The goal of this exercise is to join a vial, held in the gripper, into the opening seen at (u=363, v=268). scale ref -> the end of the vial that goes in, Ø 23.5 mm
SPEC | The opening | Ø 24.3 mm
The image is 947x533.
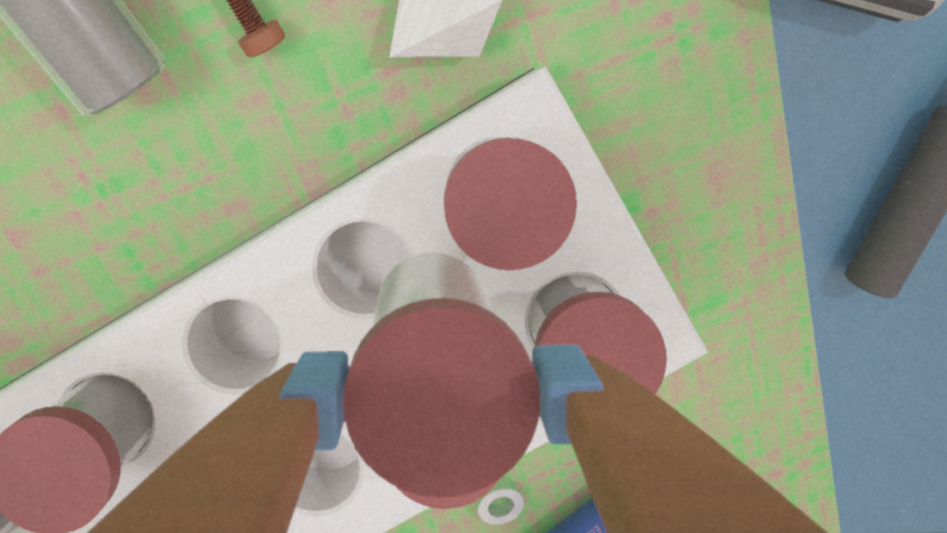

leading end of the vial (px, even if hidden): [432, 305]
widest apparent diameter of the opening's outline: 95 px
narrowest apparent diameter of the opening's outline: 92 px
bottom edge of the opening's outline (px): [363, 315]
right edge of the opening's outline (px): [410, 268]
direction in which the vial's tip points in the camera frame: [-0.02, -0.13, 0.99]
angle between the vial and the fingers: 2°
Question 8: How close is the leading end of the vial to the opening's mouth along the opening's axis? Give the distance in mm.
Can't tell exactly from nearly end-on: roughly 24 to 44 mm. A look from the side would settle it.
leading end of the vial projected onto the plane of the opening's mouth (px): [432, 272]
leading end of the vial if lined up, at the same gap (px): [349, 300]
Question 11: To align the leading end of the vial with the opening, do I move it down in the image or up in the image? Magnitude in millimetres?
1.0 mm up
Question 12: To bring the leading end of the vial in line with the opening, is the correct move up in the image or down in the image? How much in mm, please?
1.0 mm up
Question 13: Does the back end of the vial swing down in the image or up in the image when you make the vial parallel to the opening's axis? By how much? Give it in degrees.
0°
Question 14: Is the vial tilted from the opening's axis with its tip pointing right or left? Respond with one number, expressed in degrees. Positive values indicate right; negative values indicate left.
-2
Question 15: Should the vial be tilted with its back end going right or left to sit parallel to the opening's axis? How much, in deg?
2° left
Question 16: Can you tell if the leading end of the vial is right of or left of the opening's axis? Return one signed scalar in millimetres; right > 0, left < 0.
+17.6
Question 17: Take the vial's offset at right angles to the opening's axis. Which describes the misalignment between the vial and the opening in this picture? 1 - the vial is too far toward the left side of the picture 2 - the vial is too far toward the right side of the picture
2
